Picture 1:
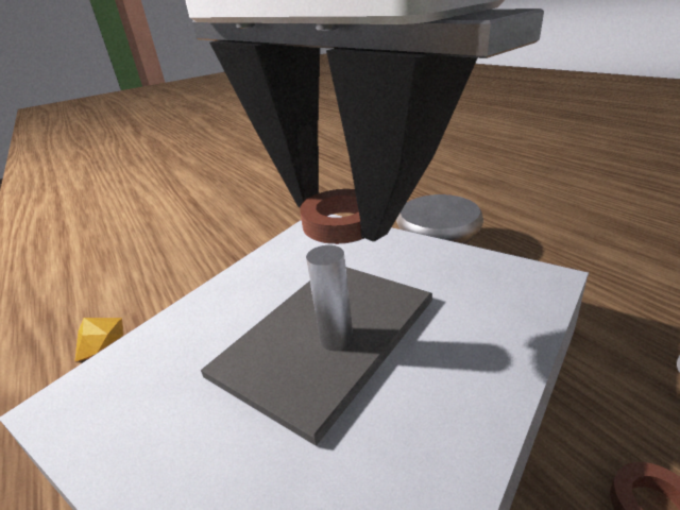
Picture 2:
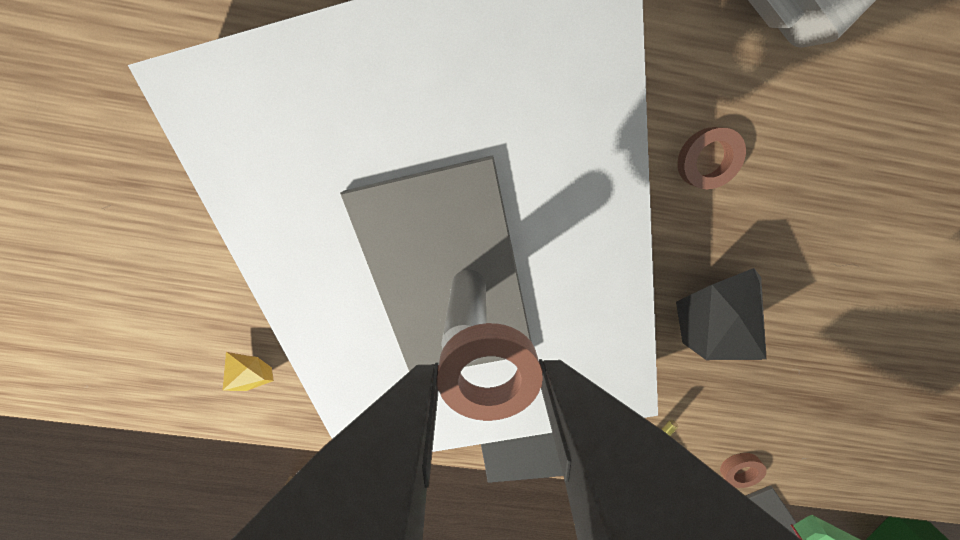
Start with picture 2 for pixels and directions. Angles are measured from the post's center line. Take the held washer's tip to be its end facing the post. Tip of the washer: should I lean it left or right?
Right.
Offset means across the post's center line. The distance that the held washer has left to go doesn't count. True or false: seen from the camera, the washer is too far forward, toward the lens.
True
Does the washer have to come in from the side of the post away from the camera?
No
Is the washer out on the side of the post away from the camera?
No
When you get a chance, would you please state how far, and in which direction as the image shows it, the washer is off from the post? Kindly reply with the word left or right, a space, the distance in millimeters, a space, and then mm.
right 7.2 mm
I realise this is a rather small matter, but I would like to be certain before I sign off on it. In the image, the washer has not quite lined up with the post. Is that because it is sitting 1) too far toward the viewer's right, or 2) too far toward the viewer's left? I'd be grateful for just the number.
1
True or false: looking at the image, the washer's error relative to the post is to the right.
True
